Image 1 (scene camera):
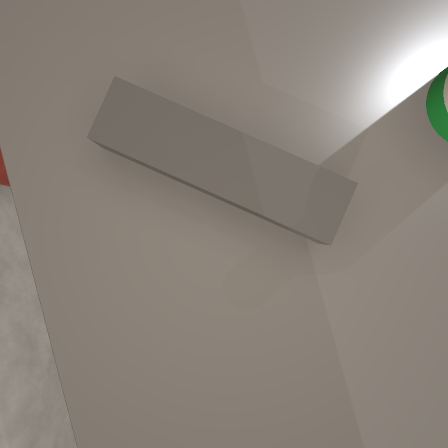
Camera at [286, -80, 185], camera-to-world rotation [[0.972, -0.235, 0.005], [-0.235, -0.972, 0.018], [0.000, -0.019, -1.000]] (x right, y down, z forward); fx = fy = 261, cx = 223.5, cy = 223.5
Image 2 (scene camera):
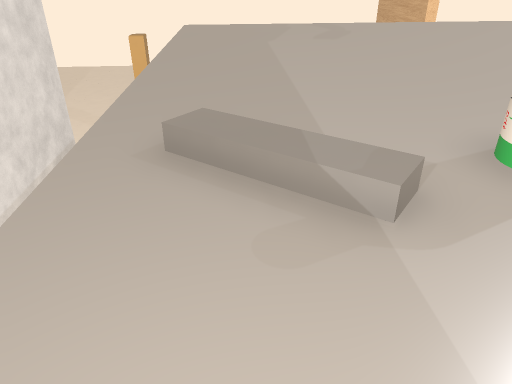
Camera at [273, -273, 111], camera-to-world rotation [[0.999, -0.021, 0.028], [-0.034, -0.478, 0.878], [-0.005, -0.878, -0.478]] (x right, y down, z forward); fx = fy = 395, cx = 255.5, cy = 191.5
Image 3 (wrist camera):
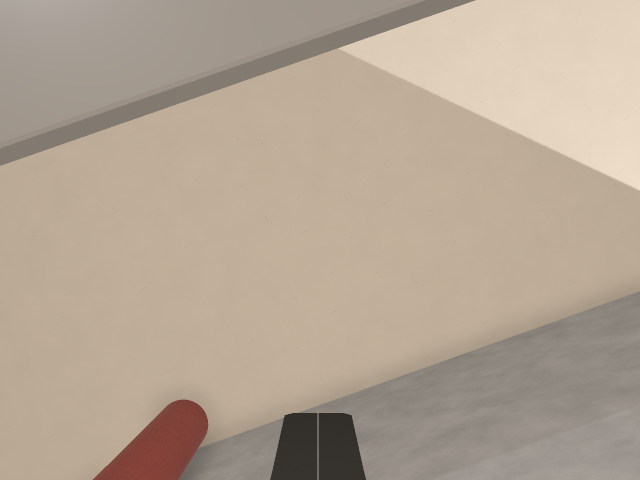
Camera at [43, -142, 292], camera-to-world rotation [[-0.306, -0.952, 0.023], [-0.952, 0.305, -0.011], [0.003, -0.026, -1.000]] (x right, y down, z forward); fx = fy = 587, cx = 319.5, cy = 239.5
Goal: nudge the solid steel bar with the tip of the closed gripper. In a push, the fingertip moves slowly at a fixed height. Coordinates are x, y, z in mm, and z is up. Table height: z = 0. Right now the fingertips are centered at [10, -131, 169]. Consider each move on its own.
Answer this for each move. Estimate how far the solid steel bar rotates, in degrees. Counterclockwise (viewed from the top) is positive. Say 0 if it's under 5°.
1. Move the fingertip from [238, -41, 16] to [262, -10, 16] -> -17
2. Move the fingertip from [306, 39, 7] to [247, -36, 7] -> 36
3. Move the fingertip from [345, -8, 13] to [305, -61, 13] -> -28
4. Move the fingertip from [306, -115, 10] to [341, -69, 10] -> 17
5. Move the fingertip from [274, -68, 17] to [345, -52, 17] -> 26
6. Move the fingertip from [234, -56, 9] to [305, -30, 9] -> -16
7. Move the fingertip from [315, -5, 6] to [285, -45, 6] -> 29
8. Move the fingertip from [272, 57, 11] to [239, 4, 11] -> 16
